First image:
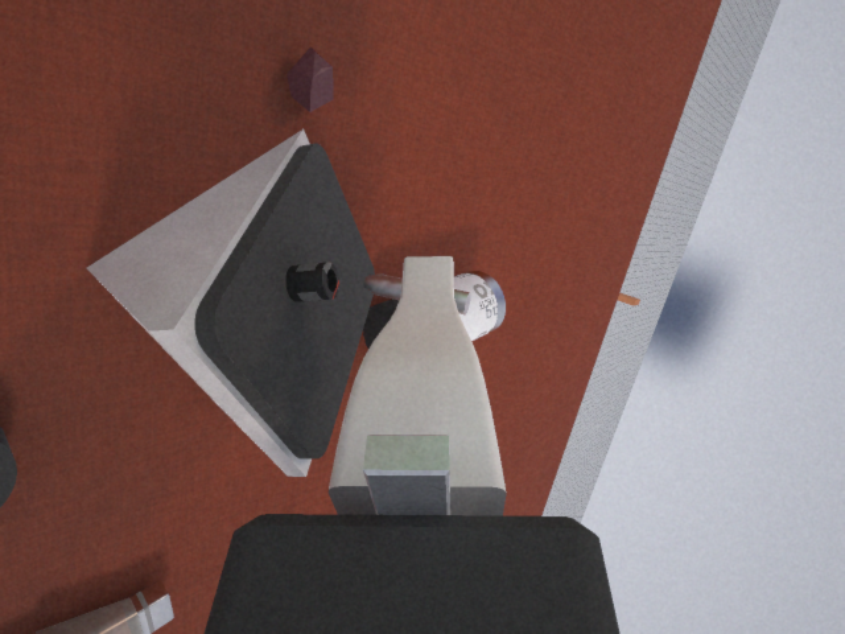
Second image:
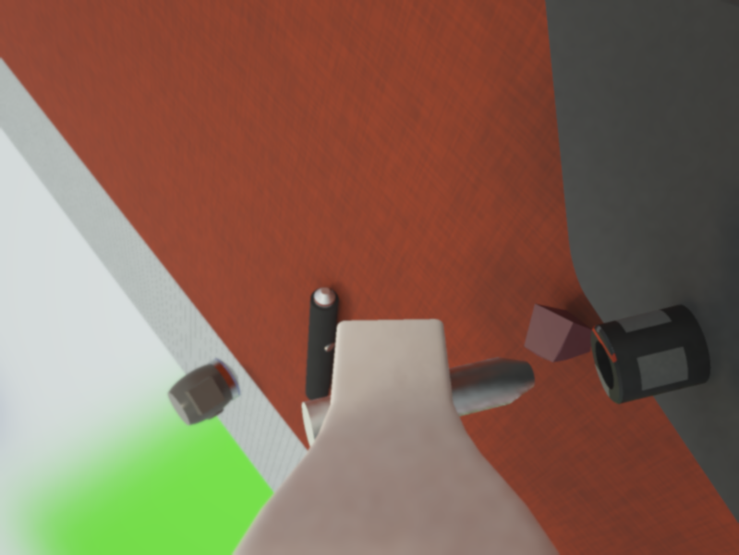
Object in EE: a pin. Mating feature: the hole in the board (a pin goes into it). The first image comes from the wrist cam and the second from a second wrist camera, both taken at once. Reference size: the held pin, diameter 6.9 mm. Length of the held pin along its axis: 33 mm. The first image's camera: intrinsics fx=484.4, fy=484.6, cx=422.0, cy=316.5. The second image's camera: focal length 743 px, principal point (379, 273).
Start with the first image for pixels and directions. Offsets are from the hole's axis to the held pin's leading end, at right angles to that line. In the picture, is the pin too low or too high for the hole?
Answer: It's too low in the picture.

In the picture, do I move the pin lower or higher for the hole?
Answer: Move it higher in the picture.

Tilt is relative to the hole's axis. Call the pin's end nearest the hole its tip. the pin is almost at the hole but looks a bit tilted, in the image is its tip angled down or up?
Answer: its tip is angled up.

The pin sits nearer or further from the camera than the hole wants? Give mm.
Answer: Further, 1.1 mm.

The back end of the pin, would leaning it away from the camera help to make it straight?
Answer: Yes
